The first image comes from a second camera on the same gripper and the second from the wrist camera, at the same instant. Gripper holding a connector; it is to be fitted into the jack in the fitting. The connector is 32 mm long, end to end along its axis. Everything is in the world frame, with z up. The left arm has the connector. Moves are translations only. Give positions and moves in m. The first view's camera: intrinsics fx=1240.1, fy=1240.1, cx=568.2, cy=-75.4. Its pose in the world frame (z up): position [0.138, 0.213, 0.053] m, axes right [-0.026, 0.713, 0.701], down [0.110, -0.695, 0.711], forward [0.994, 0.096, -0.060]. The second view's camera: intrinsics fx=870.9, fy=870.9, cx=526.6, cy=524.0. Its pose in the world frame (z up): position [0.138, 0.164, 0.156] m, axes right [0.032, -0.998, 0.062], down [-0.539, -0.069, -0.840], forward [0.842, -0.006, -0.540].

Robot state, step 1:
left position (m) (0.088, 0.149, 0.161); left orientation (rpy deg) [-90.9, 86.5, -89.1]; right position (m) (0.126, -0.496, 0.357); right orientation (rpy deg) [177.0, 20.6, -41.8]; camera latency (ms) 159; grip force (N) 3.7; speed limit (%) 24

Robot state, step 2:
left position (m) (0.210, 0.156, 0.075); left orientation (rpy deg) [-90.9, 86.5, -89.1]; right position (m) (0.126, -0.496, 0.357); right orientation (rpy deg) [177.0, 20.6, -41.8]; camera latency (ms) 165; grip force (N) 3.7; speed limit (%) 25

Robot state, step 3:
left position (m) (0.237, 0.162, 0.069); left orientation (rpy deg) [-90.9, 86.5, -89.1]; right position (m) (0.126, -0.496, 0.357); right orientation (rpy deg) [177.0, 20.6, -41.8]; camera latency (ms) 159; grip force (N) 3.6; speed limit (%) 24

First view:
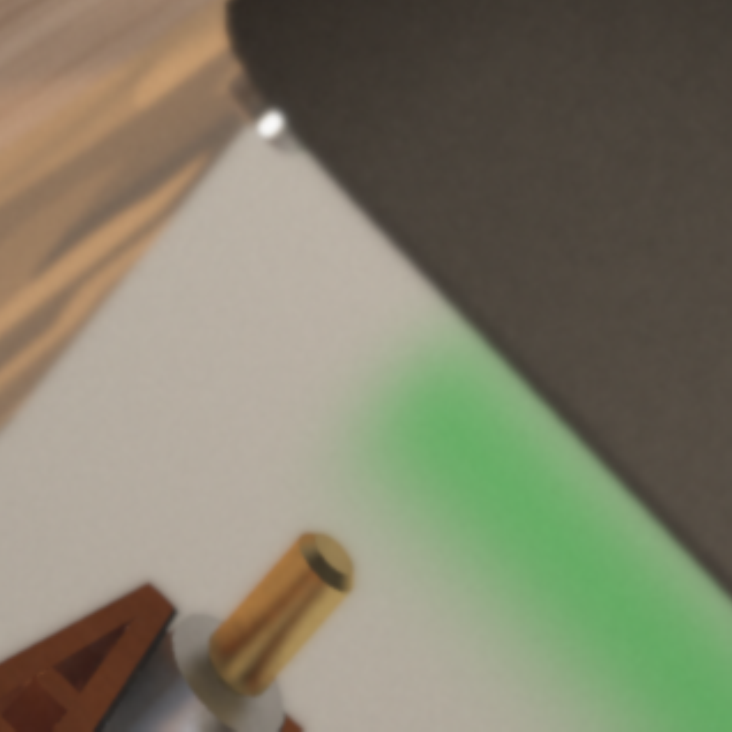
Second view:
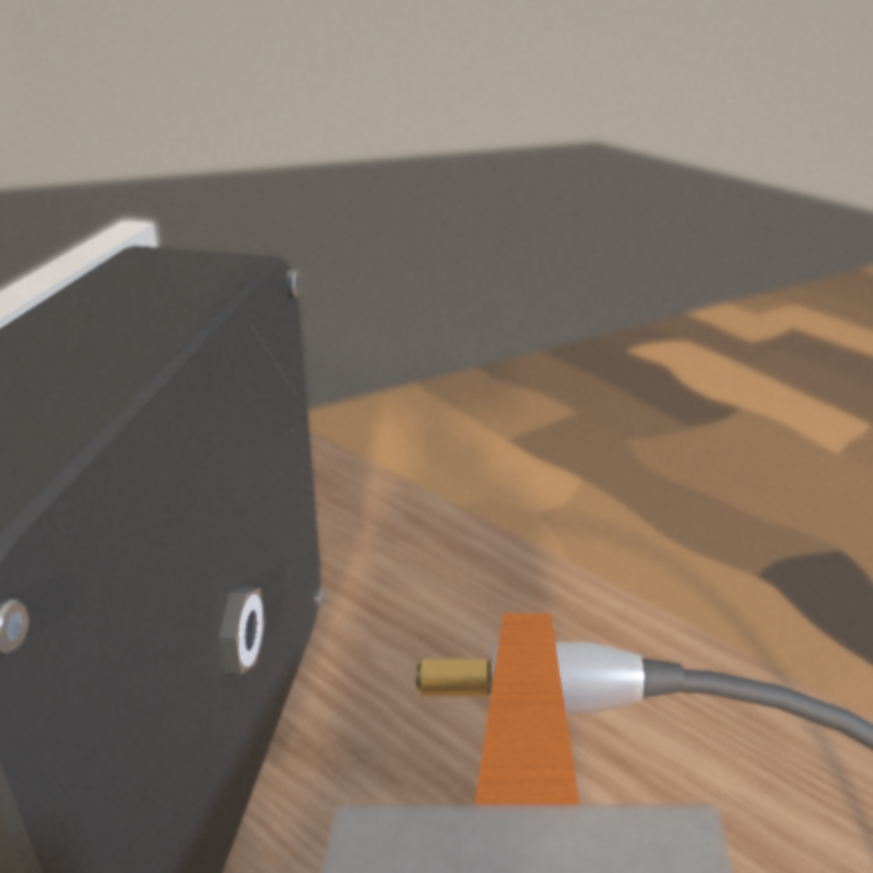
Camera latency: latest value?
159 ms

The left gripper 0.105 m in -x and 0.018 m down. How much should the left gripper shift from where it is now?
(-0.105, 0.000, -0.018)
